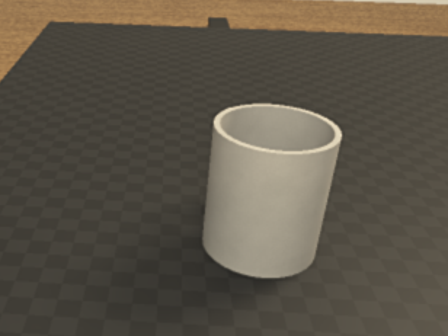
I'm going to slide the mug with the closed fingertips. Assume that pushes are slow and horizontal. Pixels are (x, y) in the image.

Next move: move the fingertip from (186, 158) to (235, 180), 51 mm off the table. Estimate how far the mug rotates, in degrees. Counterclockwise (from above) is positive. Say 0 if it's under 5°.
24
